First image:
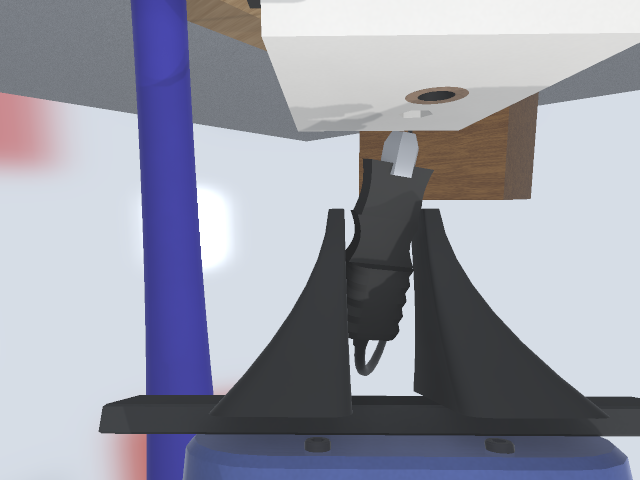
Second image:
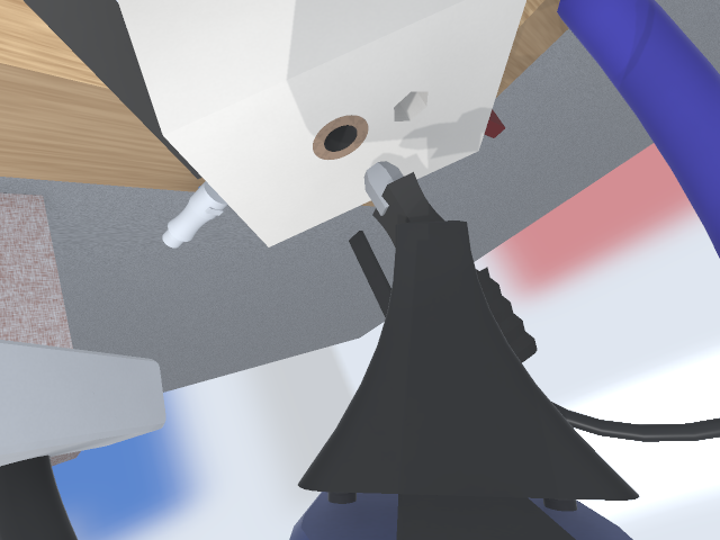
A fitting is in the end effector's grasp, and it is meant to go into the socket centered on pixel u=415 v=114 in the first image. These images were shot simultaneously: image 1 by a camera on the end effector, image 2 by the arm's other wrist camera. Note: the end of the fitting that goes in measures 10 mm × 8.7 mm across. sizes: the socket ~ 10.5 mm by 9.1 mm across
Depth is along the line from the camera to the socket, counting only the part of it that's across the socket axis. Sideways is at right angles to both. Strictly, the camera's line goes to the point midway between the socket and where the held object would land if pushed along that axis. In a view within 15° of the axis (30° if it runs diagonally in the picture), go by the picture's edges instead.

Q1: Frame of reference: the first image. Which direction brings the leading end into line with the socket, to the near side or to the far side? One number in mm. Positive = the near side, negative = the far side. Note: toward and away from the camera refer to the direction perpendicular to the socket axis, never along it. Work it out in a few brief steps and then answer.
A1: The first image: leading end at (404, 133), socket at (415, 114)
The second image: leading end at (375, 169), socket at (410, 107)
Let g be the gap along the axis, d the offset away from the first image's camera, and s the offset to the right in the first image
s ≈ -2.9 mm
In the first image it looks 4.5 mm out along the axis: 0.98 g + 0.21 d = 4.5
In the second image it looks -15.2 mm across the axis (right is positive): 0.99 d + 0.13 s = -15.2
Solving: g = 7.8 mm, d = -15.0 mm
Answer: -15.0

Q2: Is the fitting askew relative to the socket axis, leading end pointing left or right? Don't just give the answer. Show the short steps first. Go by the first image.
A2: Leading end at (404, 133)
50 mm back along its center line: (367, 307)
If it were straight, that would be at (399, 316)
The difference has a component of 32.6 px left
At about 3.52 px/mm, that's 32.6 / 3.52 = 9.3 mm
Its tail end leans asin(9.3 / 50) = 11° that way, so its leading end points right
Answer: Right

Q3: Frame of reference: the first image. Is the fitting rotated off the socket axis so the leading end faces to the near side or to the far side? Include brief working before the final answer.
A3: If it were straight, the fitting would be seen about 80° from end-on
It's seen about 84° from end-on
Its tail end leans 84 - 80 = 4° to the far side, so its leading end points to the near side
Answer: Near side

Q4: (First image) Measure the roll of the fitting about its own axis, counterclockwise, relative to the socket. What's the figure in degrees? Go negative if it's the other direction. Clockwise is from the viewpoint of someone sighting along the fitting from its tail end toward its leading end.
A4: -13
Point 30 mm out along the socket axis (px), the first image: (412, 214)
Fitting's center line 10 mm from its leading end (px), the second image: (395, 201)
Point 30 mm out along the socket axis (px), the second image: (471, 205)
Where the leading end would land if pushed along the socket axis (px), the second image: (362, 145)
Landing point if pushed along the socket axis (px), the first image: (405, 102)
